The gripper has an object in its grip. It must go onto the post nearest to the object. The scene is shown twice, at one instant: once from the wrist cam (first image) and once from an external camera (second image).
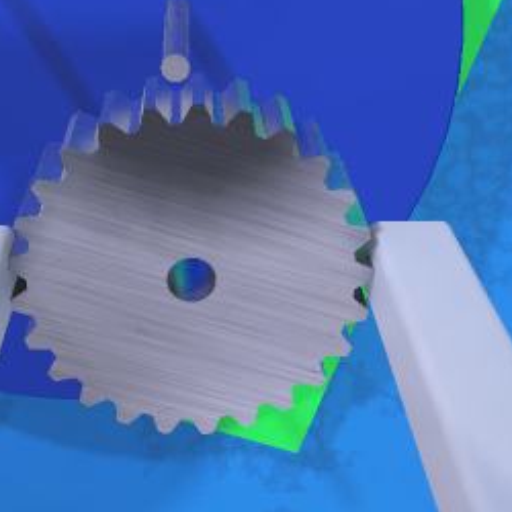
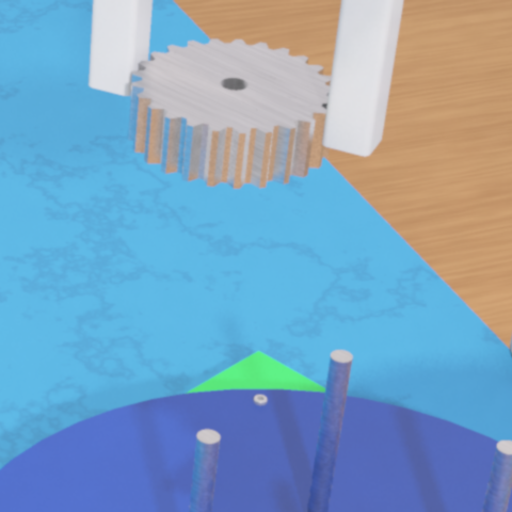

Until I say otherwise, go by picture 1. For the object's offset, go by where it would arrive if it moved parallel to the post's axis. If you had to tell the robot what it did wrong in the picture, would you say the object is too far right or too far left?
I'd say it's too far right.
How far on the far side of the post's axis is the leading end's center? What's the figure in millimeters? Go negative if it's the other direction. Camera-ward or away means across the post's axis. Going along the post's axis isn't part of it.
0.1
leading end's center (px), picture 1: [191, 235]
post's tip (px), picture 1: [175, 68]
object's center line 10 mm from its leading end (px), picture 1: [191, 268]
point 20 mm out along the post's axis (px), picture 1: [174, 97]
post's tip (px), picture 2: [208, 436]
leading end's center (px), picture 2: [228, 138]
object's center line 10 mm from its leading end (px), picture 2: [232, 97]
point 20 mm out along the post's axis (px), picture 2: [215, 370]
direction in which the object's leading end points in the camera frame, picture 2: [-0.01, 0.80, 0.60]
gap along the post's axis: 82.1 mm
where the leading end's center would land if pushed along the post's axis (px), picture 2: [197, 432]
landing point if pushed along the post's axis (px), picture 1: [189, 68]
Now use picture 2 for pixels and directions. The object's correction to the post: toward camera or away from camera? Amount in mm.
Toward camera, 1.1 mm.
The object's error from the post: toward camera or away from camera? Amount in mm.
Away from camera, 1.1 mm.
